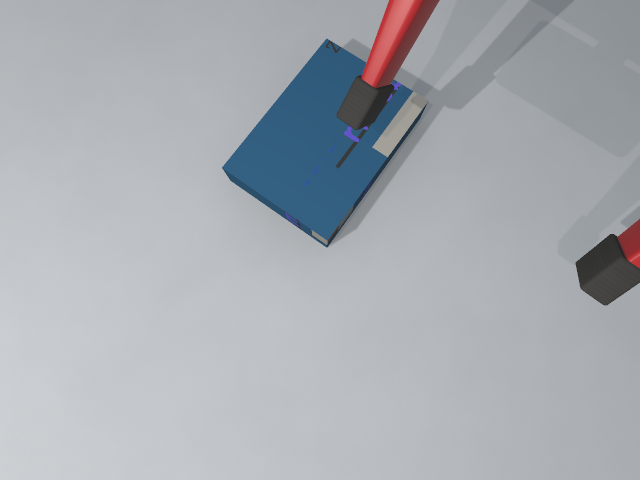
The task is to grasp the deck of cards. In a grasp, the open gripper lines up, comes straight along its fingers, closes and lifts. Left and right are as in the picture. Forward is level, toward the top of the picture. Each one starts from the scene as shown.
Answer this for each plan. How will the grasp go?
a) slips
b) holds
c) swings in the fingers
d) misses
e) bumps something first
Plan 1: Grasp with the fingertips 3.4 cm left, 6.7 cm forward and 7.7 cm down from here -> e
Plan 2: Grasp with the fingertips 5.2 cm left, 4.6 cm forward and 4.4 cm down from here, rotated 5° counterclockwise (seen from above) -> b
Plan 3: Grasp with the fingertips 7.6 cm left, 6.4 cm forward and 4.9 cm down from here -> e
